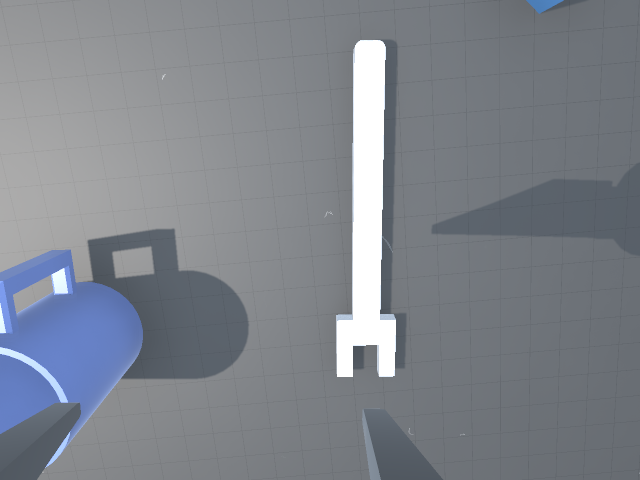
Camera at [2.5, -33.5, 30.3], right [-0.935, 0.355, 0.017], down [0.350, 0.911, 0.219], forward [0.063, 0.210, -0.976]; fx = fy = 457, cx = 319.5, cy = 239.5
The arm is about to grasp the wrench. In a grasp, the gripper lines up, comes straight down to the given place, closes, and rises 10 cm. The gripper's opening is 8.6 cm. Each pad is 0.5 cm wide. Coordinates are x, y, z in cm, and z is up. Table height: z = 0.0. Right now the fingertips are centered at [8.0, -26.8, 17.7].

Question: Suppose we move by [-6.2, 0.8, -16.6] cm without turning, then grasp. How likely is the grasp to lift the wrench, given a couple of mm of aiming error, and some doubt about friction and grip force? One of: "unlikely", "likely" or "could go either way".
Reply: could go either way

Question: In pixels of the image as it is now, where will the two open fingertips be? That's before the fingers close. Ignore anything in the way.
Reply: [297, 241] and [428, 244]
